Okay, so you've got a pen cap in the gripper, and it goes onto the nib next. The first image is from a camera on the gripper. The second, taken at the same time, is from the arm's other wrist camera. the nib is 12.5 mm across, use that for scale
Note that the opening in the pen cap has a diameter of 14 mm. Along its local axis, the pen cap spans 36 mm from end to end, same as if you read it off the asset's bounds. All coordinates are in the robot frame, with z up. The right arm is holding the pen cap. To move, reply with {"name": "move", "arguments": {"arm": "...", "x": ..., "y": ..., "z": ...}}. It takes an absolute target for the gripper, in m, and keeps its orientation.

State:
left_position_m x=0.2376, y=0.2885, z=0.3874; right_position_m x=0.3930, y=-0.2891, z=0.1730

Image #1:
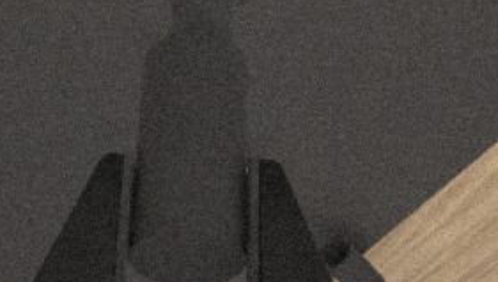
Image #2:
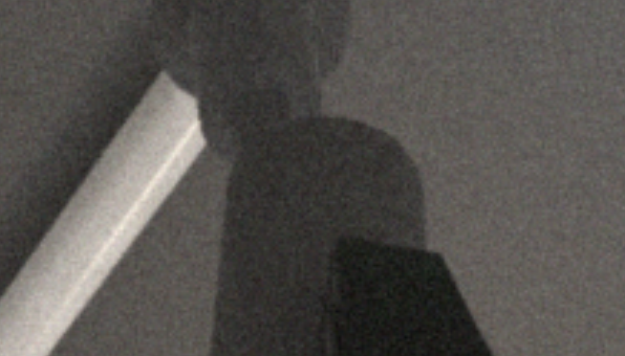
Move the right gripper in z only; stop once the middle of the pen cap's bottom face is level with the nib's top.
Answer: {"name": "move", "arguments": {"arm": "right", "x": 0.3930, "y": -0.2891, "z": 0.1716}}

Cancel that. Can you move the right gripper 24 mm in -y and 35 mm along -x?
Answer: {"name": "move", "arguments": {"arm": "right", "x": 0.3580, "y": -0.3131, "z": 0.1730}}
